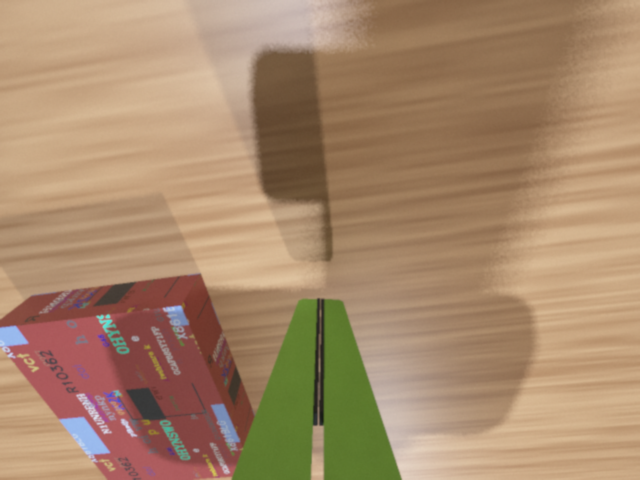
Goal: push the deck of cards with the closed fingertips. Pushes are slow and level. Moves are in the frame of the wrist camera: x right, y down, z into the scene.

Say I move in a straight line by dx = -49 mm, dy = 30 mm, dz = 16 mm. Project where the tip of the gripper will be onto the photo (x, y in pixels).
[187, 375]

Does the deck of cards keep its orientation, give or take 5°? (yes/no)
yes
